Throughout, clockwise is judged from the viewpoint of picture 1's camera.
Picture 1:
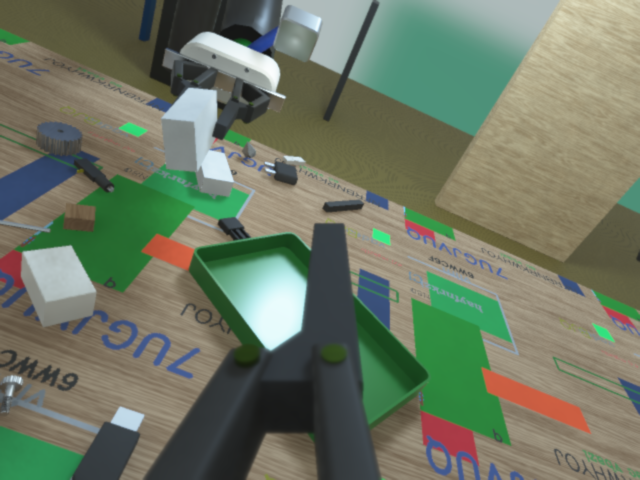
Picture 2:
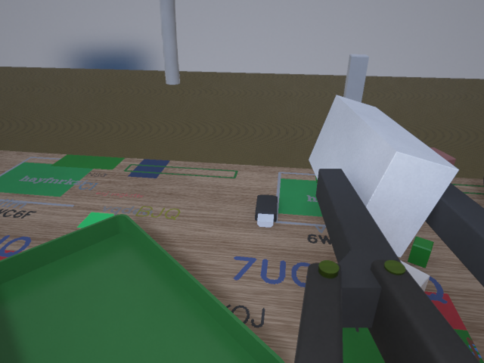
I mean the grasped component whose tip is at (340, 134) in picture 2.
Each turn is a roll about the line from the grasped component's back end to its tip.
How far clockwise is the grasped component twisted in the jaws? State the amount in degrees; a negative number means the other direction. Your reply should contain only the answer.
-17
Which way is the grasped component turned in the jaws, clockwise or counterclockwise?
Counterclockwise
